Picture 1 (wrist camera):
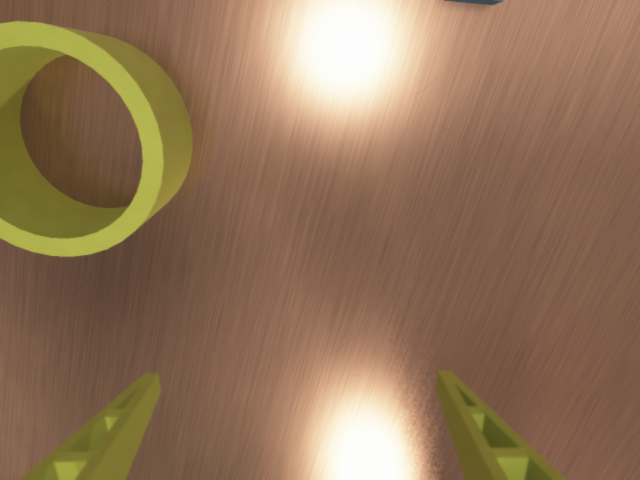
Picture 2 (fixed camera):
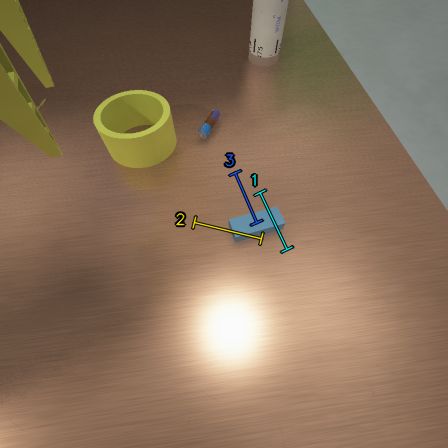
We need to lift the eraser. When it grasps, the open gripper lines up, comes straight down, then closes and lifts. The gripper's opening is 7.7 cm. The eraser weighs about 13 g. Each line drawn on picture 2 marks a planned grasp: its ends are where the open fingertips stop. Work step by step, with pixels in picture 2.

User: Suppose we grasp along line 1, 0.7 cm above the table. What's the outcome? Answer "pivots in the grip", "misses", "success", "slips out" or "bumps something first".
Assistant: Open fingertips: (260, 192) and (287, 249)
Way in: clear.
The fingers overlap it by 0.6 cm from their tips.
Width at the pads: 2.2 cm
Once gripped, the pads press on it head-on.
Weight: about 13 g
Center of mass: (256, 224), 2.0 cm horizontally from the middle of where it's gripped
The pads can hold that.
Answer: success
